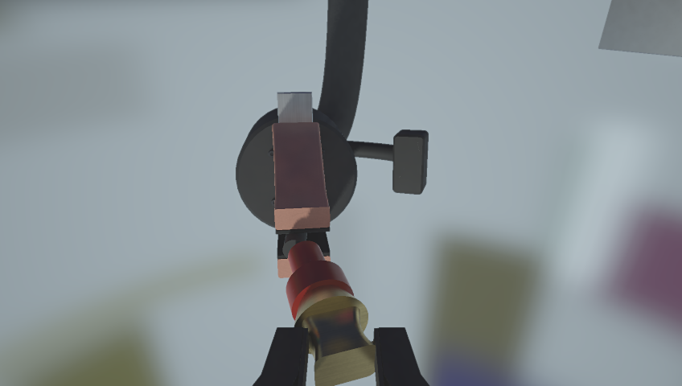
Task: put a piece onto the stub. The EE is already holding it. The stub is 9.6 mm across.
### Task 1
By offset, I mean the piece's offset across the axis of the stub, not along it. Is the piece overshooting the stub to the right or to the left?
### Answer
right

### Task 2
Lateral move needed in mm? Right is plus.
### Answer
-4.7 mm

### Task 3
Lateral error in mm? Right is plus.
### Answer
4.7 mm

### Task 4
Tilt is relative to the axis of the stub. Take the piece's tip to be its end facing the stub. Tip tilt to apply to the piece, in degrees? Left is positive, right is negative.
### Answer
-16.9°

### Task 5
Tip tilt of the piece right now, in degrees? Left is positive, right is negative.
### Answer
+16.9°

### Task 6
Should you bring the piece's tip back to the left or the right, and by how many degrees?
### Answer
The right, 16.9°

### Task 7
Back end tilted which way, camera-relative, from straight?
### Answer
Away from the camera.
